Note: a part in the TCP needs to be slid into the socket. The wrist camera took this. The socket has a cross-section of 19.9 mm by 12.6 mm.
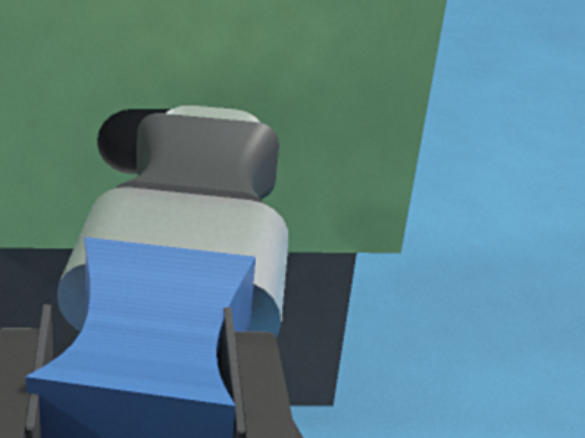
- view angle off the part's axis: 28 degrees

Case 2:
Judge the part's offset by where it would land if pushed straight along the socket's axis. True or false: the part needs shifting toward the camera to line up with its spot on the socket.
False

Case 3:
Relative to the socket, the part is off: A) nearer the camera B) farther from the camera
A

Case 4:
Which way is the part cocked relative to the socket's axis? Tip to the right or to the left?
right

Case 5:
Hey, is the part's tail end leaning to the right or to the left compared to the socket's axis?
left
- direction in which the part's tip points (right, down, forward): [0.18, -0.49, 0.85]

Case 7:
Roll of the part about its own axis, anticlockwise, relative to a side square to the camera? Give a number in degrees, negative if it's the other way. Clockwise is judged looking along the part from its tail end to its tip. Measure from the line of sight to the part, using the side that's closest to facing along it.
10
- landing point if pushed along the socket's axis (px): (208, 108)
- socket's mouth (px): (155, 142)
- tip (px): (212, 135)
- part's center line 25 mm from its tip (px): (190, 219)
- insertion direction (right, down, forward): [0.01, -0.51, 0.86]

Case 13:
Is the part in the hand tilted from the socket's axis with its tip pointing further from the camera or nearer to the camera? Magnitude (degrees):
further, 1 degree

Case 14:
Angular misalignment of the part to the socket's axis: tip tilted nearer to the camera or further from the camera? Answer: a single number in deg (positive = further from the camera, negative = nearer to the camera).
1
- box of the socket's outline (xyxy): [97, 108, 214, 175]
